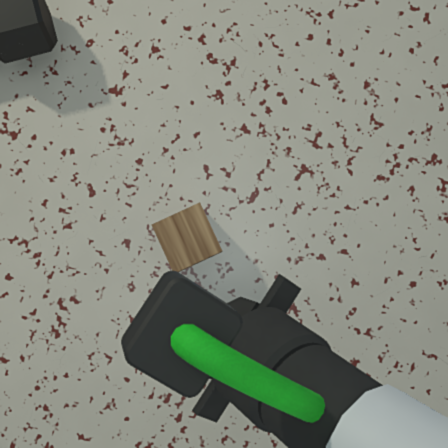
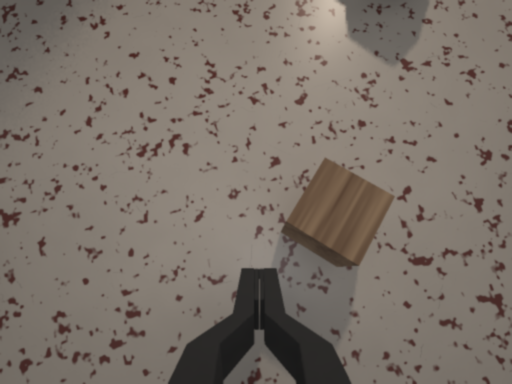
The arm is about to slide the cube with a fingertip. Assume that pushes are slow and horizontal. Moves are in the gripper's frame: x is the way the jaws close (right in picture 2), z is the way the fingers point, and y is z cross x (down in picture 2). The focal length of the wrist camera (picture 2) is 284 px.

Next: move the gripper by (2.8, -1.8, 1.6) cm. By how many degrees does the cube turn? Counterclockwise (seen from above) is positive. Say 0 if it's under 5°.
0

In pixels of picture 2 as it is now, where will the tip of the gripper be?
(316, 229)
